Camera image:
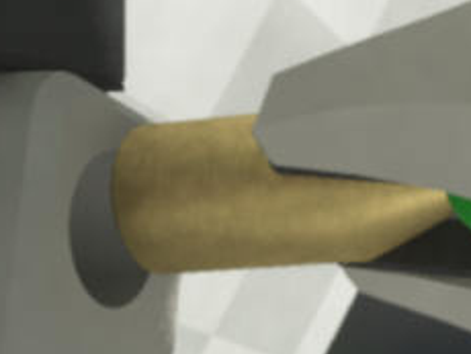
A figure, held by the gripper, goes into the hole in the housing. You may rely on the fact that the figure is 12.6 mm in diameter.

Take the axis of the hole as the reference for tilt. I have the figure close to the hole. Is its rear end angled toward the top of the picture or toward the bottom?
Top

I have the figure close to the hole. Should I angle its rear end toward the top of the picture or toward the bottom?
Bottom

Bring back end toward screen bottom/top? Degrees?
Toward screen bottom, 4°

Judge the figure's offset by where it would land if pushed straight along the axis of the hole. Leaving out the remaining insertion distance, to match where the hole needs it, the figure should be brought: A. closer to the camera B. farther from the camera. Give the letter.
A

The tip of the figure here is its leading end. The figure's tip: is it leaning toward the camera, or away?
away

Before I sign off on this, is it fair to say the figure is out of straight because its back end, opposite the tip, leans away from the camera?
No

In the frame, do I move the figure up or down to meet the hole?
down
